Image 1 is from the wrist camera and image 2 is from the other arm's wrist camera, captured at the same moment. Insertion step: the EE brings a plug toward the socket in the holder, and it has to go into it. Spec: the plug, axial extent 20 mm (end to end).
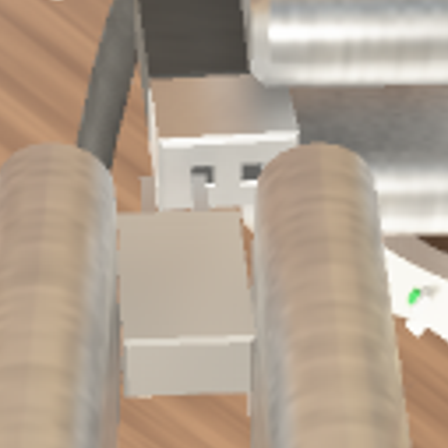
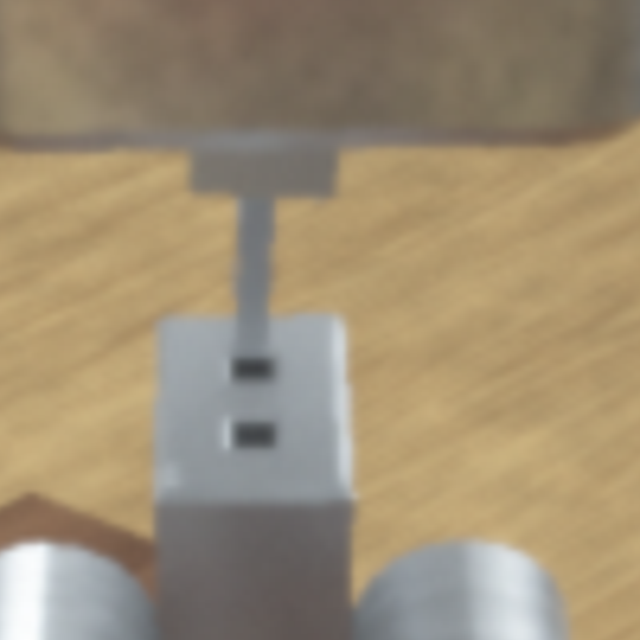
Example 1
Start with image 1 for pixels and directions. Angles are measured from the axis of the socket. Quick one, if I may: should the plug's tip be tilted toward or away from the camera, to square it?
Toward
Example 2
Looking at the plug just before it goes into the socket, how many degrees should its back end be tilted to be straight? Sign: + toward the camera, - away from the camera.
-4°
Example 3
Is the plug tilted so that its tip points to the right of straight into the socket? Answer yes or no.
yes
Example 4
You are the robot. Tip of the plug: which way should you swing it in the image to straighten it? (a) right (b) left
b
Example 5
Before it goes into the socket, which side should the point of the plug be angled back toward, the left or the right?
It should be angled back toward the left.
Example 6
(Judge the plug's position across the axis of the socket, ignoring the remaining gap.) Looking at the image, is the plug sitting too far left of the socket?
Yes
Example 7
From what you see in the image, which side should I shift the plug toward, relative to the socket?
The right
